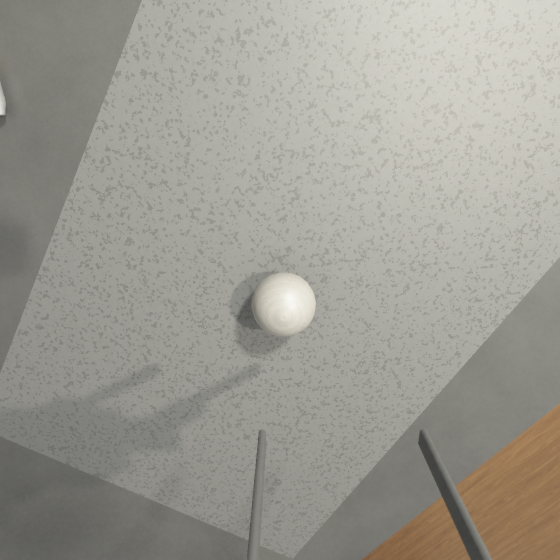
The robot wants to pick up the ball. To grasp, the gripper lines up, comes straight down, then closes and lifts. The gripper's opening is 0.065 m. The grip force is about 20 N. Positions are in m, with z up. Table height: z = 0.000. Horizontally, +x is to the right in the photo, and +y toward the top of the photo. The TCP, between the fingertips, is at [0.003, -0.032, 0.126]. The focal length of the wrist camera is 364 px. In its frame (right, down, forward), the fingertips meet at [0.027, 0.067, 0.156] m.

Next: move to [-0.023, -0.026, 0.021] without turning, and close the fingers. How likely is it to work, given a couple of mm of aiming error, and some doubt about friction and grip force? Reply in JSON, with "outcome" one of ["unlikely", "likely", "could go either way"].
{"outcome": "could go either way"}

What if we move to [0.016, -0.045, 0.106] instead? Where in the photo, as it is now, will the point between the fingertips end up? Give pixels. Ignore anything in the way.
[362, 428]

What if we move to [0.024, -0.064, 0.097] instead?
[370, 445]

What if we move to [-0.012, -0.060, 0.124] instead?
[306, 481]

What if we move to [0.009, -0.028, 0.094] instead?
[344, 384]
